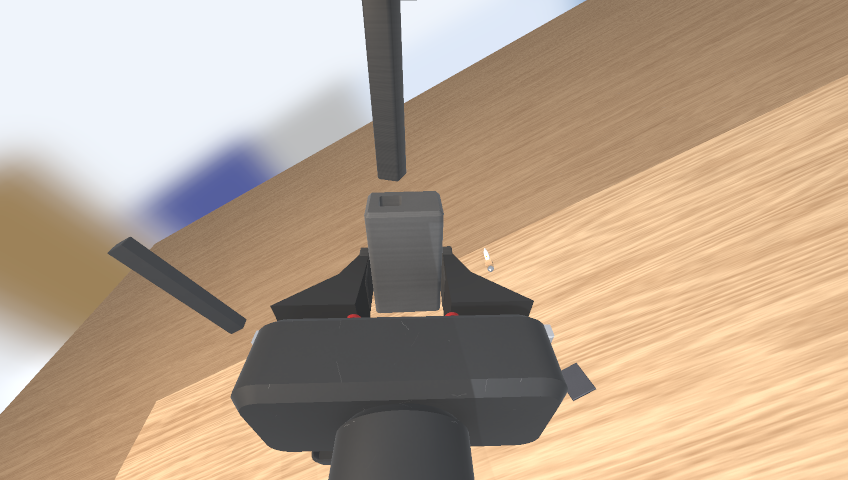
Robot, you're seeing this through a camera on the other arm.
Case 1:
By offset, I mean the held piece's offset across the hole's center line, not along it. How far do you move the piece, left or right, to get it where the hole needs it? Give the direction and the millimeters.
1.6 mm left
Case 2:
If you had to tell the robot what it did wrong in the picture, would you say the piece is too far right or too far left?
I'd say it's too far right.
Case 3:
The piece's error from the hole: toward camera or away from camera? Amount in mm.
Toward camera, 1.7 mm.
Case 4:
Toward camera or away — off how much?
1.7 mm toward the camera.
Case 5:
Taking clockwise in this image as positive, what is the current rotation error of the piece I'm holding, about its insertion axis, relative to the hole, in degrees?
+21.5°
